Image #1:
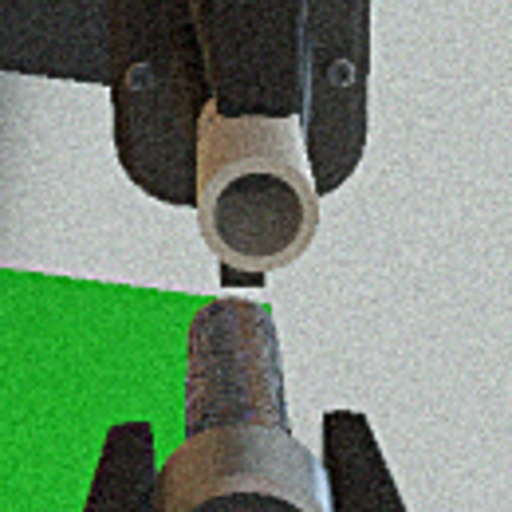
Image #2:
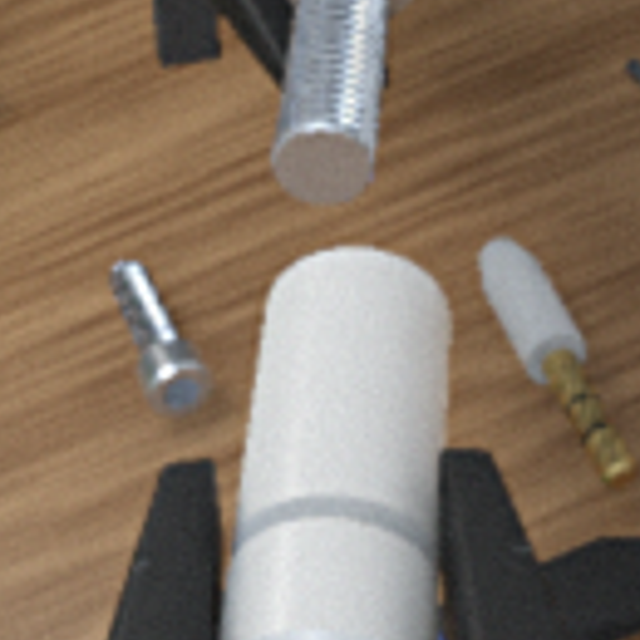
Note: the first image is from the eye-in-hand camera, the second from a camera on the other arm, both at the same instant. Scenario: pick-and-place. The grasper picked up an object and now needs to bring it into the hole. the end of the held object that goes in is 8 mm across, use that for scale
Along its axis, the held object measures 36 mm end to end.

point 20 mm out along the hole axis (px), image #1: [267, 292]
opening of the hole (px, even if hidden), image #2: [358, 318]
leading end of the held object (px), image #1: [232, 336]
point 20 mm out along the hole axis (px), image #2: [375, 134]
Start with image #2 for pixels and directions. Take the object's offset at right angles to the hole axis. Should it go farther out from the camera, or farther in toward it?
Farther in toward the camera, 3.5 mm.
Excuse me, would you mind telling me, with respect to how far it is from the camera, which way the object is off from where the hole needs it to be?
Too far from the camera
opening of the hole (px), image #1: [258, 215]
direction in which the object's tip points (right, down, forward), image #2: [-0.04, 0.66, -0.75]
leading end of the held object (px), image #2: [322, 167]
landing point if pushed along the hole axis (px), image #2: [298, 349]
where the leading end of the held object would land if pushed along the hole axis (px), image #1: [228, 254]
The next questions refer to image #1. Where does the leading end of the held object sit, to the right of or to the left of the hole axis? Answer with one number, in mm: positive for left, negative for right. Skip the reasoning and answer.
3.3
